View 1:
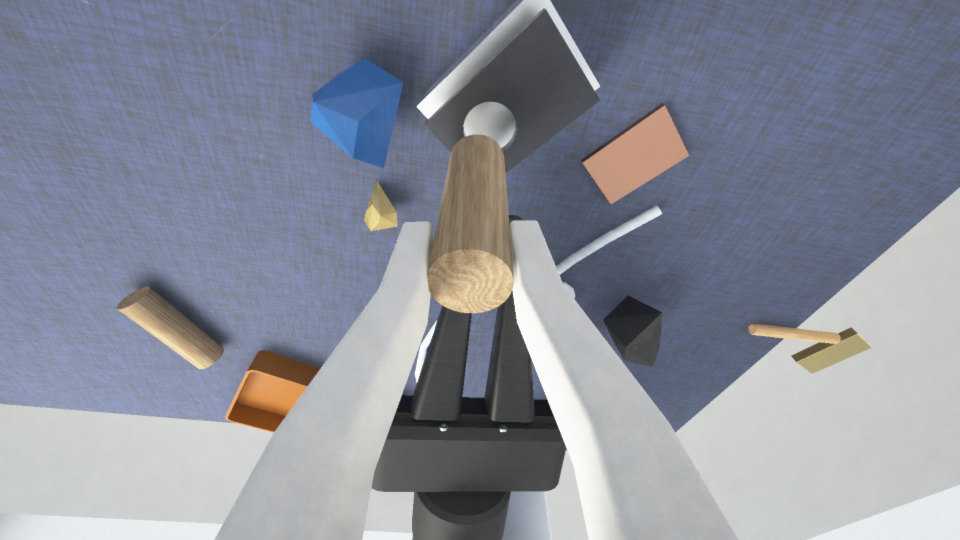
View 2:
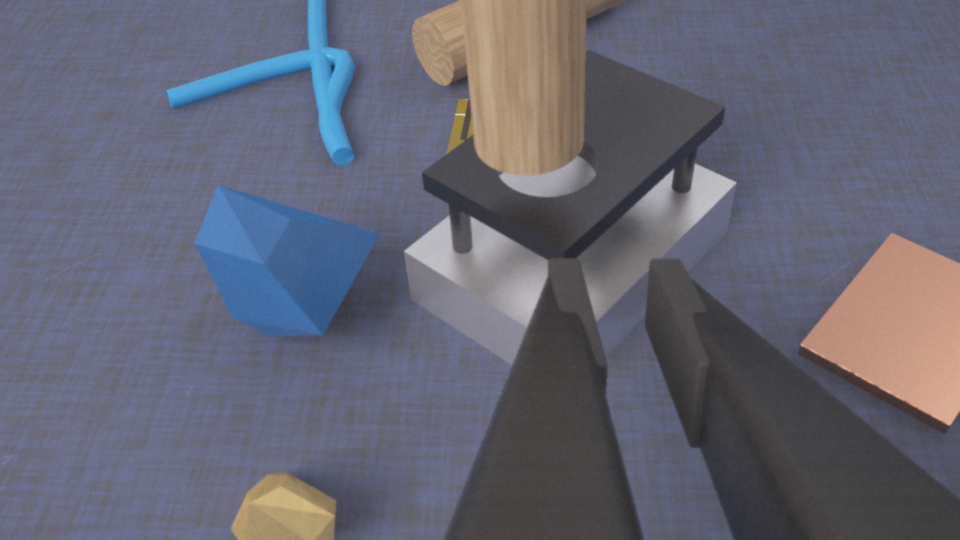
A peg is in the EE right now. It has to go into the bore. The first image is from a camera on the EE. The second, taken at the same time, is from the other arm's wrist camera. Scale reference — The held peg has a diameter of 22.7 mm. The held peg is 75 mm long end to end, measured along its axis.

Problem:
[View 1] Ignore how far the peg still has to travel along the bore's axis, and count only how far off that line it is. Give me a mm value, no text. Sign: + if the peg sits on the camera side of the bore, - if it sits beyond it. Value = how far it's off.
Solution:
-8
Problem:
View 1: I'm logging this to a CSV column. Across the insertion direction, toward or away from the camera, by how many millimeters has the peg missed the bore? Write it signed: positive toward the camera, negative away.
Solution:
-8
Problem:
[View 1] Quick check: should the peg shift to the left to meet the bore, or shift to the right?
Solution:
It should shift to the right.
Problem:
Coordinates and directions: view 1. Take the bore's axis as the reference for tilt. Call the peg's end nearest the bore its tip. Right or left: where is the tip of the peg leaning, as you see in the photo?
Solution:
right
